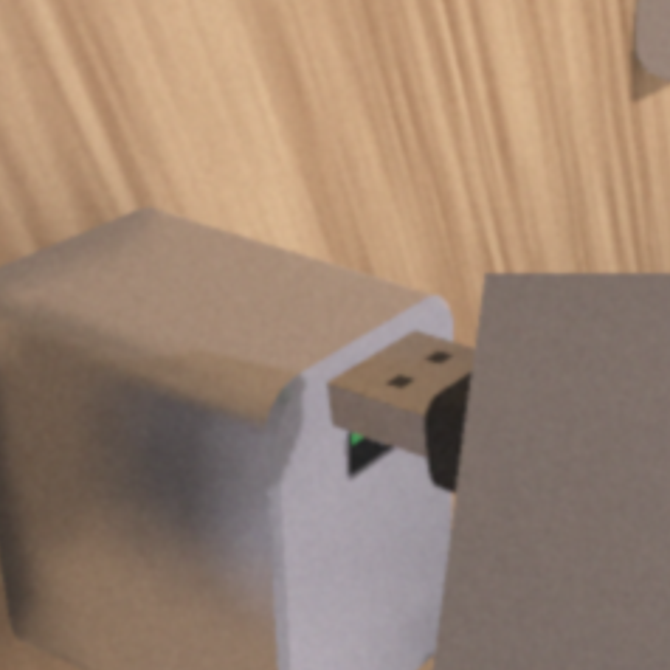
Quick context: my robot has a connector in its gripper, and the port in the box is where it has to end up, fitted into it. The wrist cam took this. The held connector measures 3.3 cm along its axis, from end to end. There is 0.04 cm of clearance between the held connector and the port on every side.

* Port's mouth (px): (385, 430)
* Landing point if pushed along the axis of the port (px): (275, 343)
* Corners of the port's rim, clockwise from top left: (347, 433), (419, 385), (419, 427), (349, 477)
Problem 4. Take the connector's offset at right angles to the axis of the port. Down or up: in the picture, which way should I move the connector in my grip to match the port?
down
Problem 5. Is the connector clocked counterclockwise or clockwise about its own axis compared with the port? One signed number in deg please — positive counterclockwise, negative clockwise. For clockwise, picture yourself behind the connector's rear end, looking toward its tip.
2
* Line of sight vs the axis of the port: 59°
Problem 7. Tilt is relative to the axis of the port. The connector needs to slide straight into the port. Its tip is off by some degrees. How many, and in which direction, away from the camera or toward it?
6 degrees, away from the camera.
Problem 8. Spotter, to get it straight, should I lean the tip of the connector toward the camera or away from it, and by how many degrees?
Toward the camera, 6°
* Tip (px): (372, 376)
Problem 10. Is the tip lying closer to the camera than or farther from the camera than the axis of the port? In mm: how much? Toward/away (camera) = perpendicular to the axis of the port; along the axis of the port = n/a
Closer, 23.6 mm
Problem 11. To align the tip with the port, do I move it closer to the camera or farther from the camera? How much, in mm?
Farther, 23.6 mm
